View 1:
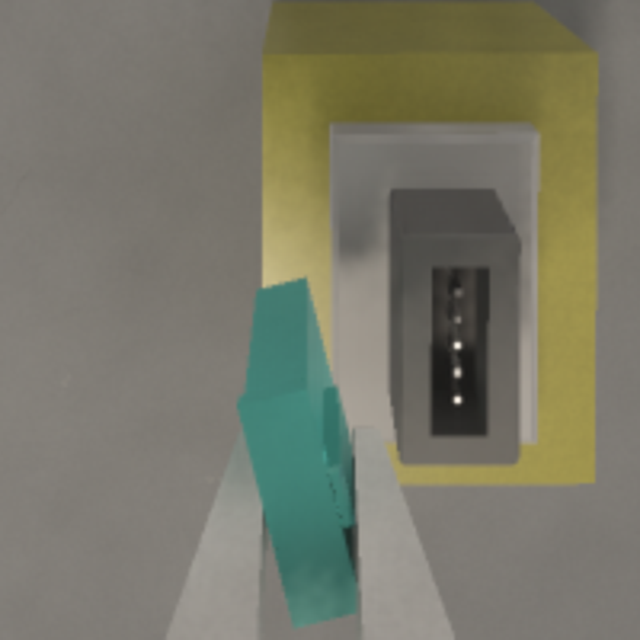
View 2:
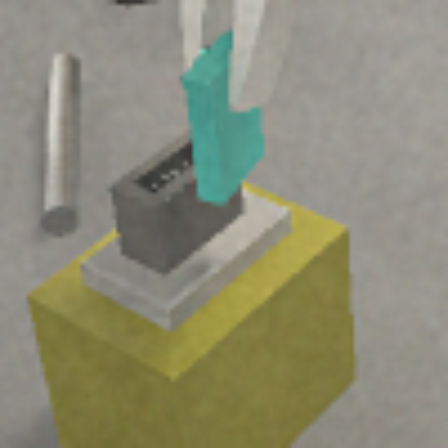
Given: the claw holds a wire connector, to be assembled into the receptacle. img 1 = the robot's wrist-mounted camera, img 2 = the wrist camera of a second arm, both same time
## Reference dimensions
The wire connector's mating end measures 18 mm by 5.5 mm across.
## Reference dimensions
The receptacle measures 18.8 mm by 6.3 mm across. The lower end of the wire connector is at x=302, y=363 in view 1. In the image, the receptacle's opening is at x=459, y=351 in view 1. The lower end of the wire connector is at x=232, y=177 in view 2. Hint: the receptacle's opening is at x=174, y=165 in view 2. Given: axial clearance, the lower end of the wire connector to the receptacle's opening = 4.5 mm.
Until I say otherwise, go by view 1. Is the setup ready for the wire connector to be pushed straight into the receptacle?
No. Turn the wire connector 14 degrees clockwise, as seen from its back end. Shift the wire connector 17 mm right and 3 mm away from the camera. Then slide it straight in.
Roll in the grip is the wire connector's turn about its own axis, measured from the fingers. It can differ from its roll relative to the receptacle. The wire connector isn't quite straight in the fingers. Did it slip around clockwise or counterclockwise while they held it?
It slipped around counterclockwise, 14 degrees.
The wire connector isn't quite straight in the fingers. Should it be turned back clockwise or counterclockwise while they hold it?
It should be turned back clockwise, 14 degrees.
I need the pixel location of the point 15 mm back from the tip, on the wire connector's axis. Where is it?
x=301, y=432
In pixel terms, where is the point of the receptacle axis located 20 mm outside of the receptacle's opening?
x=485, y=441
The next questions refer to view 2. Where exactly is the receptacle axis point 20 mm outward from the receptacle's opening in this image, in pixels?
x=163, y=84
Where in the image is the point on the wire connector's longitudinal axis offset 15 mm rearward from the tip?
x=225, y=114
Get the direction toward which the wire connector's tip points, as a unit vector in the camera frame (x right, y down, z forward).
[0.06, 0.86, 0.51]
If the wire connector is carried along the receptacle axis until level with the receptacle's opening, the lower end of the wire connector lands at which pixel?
x=234, y=195
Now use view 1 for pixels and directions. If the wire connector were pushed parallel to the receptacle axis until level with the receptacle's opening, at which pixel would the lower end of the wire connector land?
x=302, y=346
